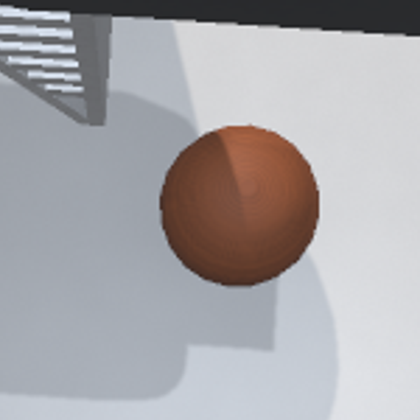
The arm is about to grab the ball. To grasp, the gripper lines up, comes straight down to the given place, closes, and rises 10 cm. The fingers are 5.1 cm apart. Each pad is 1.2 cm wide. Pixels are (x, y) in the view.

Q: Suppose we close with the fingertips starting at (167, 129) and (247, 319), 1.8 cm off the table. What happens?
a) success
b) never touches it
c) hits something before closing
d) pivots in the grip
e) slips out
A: a
